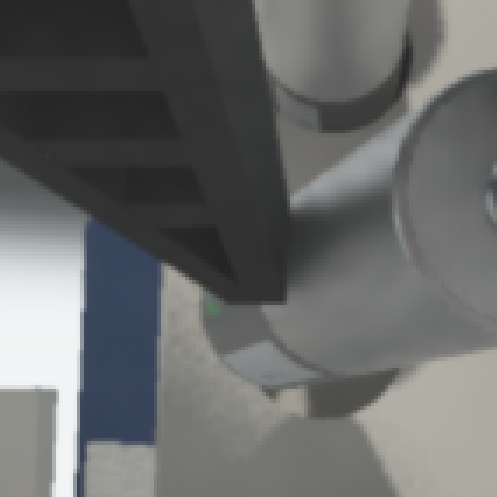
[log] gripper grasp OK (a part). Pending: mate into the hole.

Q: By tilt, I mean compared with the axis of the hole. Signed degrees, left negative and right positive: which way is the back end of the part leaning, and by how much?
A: +17°
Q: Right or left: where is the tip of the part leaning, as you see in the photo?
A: left
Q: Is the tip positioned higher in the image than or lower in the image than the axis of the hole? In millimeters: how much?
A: 0 mm
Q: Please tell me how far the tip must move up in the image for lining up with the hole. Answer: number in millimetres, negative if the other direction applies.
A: 0
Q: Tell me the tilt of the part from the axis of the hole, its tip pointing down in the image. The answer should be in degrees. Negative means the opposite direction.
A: -1
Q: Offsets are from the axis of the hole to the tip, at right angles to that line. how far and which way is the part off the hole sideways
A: 5 mm left
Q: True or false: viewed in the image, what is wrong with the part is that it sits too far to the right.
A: False
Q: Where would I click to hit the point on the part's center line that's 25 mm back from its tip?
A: (347, 278)
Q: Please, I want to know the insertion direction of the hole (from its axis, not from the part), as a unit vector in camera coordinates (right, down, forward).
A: [-0.05, 0.08, 1.00]
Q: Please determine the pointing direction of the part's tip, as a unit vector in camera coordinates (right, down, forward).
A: [-0.34, 0.06, 0.94]
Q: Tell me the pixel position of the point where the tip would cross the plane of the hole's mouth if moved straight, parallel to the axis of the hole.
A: (289, 333)
